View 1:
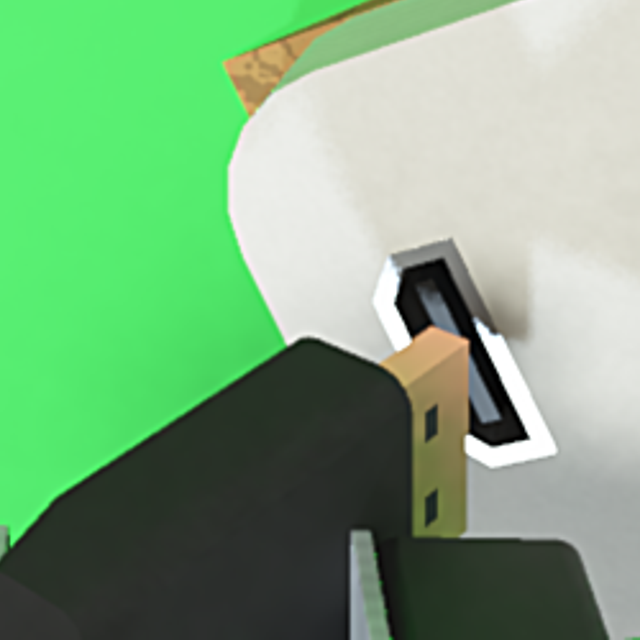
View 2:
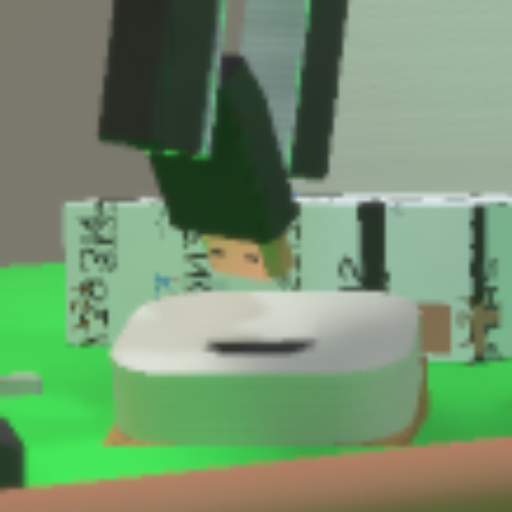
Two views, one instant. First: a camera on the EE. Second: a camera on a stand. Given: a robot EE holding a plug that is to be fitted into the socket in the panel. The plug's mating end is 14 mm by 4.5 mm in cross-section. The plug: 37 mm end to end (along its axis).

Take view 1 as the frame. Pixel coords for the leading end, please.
(439, 422)

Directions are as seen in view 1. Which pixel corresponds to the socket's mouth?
(455, 357)

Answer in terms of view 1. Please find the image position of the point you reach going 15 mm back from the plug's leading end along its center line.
(295, 531)

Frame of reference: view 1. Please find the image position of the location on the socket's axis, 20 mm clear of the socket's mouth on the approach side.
(386, 515)

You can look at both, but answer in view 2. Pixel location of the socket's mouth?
(259, 347)

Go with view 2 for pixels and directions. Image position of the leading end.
(249, 268)

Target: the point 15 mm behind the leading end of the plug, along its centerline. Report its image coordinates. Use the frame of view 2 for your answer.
(224, 188)

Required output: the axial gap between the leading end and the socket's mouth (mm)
11.9 mm

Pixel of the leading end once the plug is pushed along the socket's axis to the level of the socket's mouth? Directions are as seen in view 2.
(253, 343)

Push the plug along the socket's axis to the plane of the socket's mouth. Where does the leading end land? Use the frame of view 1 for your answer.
(477, 334)

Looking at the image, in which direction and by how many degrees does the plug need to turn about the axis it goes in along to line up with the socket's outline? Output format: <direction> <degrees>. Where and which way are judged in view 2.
counterclockwise 26

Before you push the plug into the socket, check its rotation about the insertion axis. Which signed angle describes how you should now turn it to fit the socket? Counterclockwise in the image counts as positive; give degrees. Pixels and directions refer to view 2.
+26°

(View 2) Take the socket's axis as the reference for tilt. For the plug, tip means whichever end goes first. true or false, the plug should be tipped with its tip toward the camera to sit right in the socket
true

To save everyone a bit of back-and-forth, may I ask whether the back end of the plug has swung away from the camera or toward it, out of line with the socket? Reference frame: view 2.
Toward

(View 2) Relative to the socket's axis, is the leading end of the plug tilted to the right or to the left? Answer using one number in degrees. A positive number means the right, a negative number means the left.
11

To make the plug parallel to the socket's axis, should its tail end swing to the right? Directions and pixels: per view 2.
Yes

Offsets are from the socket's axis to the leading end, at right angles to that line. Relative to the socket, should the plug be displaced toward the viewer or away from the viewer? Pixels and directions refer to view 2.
Toward the viewer

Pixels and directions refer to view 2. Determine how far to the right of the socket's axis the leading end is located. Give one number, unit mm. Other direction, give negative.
-0.9

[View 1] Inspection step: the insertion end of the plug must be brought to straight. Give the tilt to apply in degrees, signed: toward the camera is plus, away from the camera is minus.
-9°

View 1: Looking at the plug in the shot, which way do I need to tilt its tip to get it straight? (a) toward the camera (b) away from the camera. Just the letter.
b
